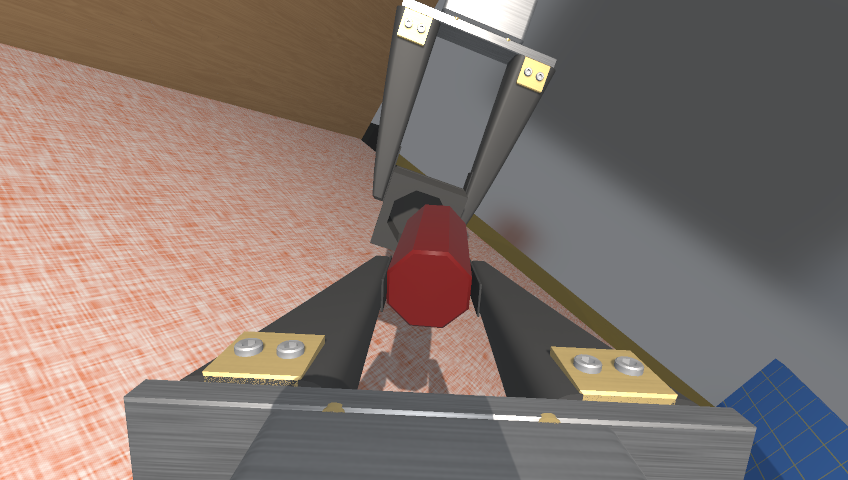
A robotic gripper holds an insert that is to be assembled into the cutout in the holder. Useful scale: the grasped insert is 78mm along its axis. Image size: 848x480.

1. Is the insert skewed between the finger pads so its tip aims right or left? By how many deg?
3.4° right

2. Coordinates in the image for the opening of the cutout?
[418, 220]

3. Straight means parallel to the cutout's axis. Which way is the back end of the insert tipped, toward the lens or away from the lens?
Toward the lens

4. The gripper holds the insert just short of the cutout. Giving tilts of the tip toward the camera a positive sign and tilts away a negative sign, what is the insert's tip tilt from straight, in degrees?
-1.9°

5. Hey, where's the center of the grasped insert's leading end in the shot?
[435, 232]

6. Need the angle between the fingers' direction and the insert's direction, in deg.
8.0

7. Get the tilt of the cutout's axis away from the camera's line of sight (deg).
17.5

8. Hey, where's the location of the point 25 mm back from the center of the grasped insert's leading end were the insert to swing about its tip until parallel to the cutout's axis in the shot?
[438, 248]

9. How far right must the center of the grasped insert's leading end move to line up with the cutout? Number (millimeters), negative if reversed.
-10

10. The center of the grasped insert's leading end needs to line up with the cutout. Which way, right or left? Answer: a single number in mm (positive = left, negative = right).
10

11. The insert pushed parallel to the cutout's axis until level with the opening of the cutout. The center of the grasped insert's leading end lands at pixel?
[434, 224]

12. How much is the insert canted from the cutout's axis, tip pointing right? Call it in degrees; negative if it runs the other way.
4.8

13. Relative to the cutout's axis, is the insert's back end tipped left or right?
left

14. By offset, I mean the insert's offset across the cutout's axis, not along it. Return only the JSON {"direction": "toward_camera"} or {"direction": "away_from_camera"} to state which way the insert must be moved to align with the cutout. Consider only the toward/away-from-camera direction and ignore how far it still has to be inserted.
{"direction": "toward_camera"}

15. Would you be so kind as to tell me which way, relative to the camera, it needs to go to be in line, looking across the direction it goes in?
Toward the camera

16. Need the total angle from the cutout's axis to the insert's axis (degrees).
5.2
